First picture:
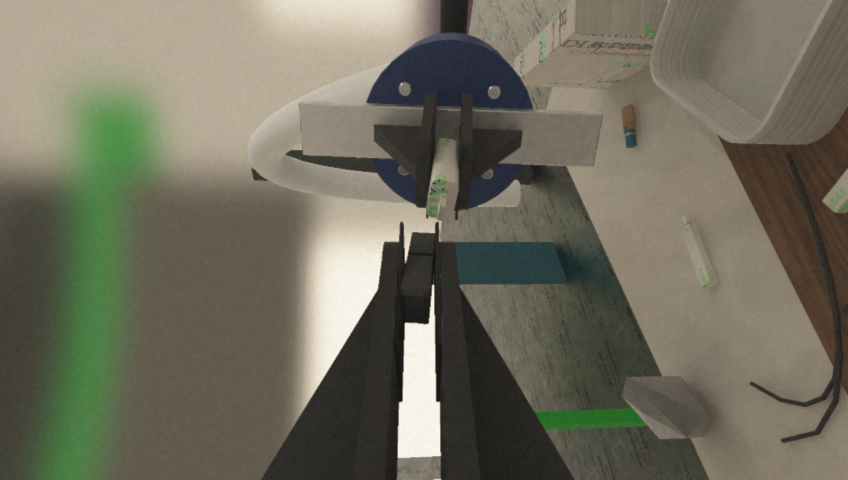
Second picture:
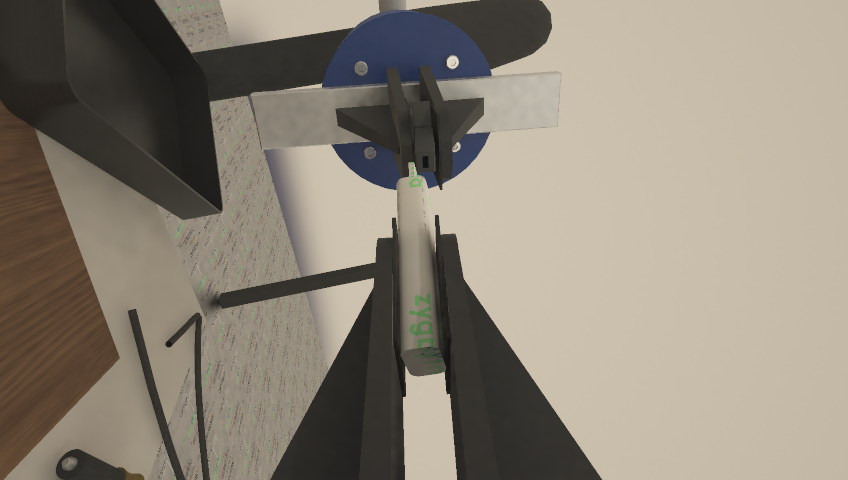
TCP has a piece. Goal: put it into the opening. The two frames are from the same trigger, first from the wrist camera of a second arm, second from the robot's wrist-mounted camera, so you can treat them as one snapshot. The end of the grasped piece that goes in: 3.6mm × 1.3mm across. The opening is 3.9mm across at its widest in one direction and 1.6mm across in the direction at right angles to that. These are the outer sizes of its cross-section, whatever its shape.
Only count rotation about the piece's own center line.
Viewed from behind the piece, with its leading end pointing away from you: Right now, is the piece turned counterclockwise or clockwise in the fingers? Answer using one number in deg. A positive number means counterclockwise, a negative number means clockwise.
9

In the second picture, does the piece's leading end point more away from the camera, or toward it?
Away
